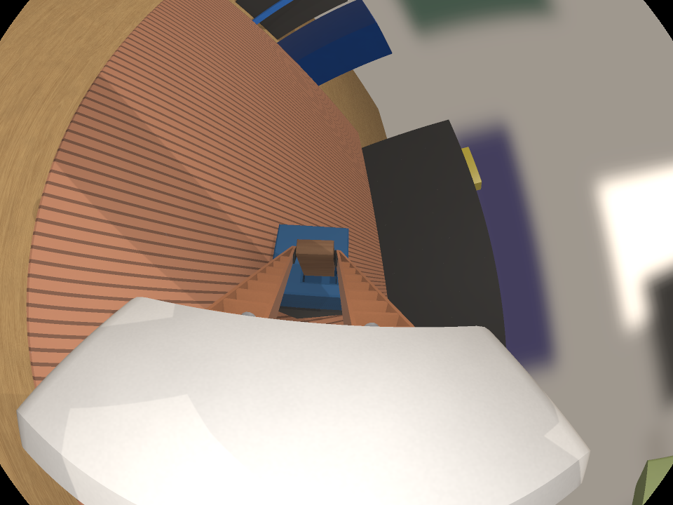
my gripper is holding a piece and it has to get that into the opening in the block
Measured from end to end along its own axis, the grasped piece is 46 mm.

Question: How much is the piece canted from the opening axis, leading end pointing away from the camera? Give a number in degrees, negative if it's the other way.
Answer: 4
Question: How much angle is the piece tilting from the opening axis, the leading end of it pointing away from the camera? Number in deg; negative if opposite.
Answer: 4
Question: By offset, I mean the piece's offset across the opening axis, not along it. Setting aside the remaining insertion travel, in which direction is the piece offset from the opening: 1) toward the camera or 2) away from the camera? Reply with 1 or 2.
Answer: 1
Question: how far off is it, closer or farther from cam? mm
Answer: closer, 2 mm
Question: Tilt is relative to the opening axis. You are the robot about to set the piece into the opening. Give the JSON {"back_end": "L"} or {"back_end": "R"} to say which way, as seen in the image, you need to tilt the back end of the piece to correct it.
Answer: {"back_end": "R"}
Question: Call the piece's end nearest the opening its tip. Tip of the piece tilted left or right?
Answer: Right
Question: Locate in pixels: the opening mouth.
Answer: [320, 273]
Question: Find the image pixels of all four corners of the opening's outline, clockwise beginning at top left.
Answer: [303, 264], [337, 266], [336, 283], [302, 280]
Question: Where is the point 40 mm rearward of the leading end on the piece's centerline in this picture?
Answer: [315, 250]
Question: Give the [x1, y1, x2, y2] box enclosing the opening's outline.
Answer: [302, 264, 337, 283]
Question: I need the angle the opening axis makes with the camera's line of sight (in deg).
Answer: 23°
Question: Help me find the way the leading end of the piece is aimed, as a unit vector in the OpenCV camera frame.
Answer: [0.01, 0.41, 0.91]
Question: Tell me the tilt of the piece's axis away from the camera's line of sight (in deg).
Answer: 20°
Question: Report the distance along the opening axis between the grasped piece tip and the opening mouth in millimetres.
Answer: 12 mm
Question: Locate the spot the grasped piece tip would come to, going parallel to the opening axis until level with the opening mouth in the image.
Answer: [319, 275]
